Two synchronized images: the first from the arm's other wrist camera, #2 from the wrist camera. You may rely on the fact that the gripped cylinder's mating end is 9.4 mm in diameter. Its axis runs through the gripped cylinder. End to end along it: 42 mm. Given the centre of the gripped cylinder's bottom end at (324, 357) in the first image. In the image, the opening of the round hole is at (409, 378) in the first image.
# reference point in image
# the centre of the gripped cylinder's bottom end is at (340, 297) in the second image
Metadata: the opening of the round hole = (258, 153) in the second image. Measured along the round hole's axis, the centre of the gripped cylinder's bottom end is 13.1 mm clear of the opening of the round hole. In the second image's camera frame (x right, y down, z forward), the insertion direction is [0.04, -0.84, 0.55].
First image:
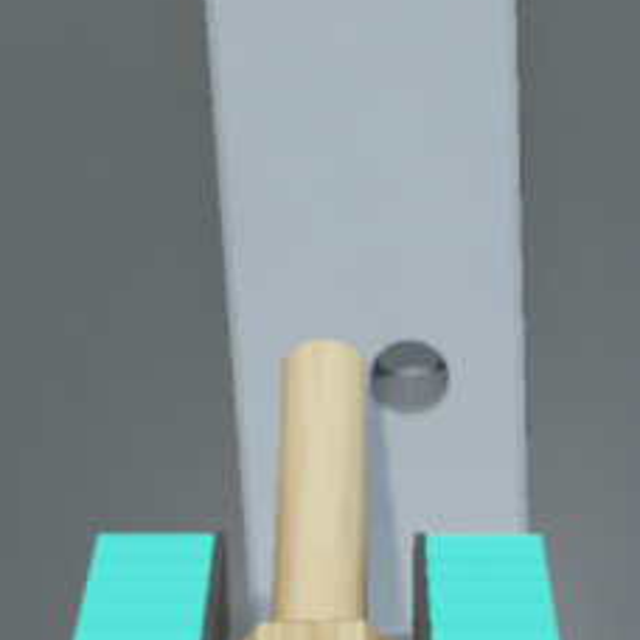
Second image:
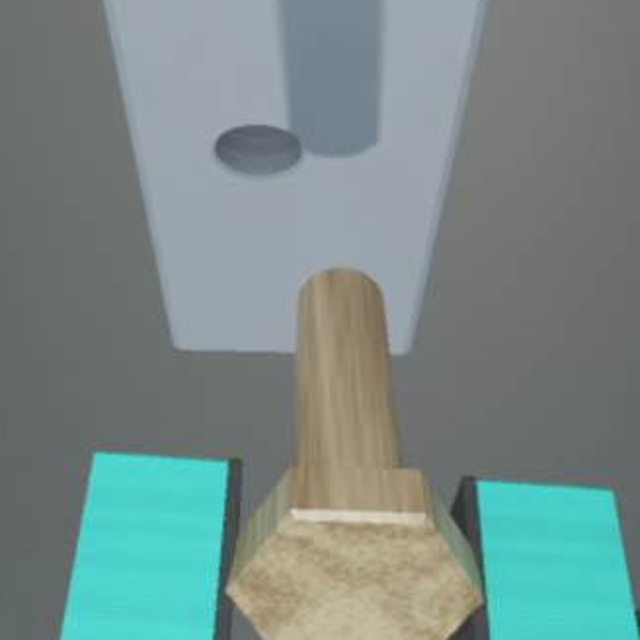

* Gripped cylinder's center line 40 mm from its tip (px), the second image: (353, 581)
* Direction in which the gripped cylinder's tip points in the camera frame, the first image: [0.00, -0.71, 0.71]
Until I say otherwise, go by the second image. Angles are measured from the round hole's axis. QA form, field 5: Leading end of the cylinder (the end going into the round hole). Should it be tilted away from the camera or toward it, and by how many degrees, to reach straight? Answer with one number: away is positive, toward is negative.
-30°
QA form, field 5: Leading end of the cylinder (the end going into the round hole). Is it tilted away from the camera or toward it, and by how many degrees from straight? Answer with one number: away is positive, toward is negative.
30°
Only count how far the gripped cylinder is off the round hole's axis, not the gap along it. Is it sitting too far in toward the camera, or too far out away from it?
Too far out away from it
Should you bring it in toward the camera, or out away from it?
In toward the camera
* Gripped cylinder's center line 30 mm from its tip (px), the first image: (319, 599)
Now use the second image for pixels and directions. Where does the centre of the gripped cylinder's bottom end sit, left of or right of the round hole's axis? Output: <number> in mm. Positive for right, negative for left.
9.2
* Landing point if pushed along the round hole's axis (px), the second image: (339, 197)
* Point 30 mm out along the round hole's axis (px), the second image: (247, 413)
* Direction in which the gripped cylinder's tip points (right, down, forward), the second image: [0.05, -0.45, 0.89]
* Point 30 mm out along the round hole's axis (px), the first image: (409, 494)
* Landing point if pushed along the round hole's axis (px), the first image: (329, 315)
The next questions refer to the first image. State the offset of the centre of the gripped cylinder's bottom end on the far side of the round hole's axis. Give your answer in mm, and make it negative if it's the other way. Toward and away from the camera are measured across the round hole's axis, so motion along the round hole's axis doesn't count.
-7.5
